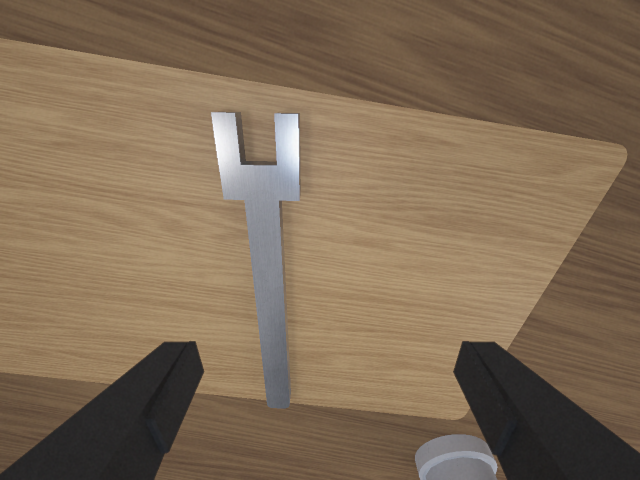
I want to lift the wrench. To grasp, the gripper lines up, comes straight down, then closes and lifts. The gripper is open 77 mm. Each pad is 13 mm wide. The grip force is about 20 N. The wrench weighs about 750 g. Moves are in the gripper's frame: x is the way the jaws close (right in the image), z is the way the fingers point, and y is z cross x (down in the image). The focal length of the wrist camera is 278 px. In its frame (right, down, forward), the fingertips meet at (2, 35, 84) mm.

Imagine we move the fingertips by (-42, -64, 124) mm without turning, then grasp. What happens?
It swings in the fingers, since they grip too far from its center of mass.

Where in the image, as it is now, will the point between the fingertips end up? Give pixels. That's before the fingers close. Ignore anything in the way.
(254, 109)

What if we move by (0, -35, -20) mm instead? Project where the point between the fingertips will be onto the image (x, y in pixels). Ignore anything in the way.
(329, 311)

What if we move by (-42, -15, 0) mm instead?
(175, 316)

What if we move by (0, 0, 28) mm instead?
(326, 297)

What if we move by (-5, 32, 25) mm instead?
(315, 361)

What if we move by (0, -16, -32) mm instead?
(330, 439)

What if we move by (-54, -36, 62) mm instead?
(204, 185)

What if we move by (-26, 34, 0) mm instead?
(256, 424)
